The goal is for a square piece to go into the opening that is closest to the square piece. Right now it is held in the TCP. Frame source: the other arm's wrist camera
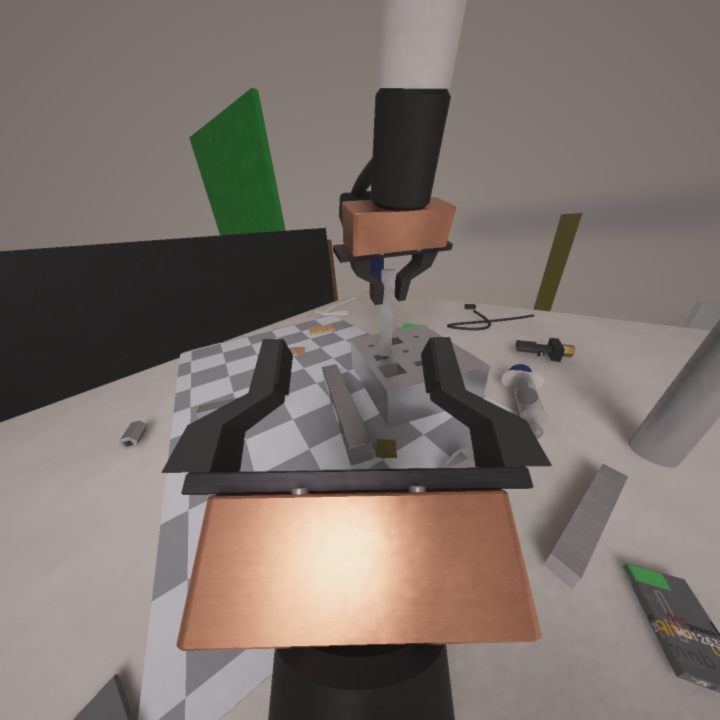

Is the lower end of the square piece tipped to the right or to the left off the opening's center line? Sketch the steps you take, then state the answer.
Lower end at (385, 353)
50 mm back along its center line: (387, 310)
If it were straight, that would be at (384, 311)
The difference has a component of 2.7 px to the right
At about 0.96 px/mm, that's 2.7 / 0.96 = 2.8 mm
Its rear end leans asin(2.8 / 50) = 3° that way, so its lower end points to the left
Answer: left
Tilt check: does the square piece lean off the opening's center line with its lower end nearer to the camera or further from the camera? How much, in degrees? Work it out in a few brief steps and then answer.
If it were straight, the square piece would be seen about 62° from end-on
It's seen about 65° from end-on
Its rear end leans 65 - 62 = 3° further from the camera, so its lower end points nearer to the camera
Answer: nearer, 3°
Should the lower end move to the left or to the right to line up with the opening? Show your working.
Lower end at (385, 353), opening at (380, 356)
Gap along the axis ≈ 2.9 mm
Pushed straight in, it lands at (385, 355)
Its miss has a component of 4.8 px to the right
Scale that way ≈ 0.87 px/mm
Offset = 4.8 / 0.87 = 5.5 mm
Answer: left
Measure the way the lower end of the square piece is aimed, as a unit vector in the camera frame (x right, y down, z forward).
[0.01, 0.89, 0.45]
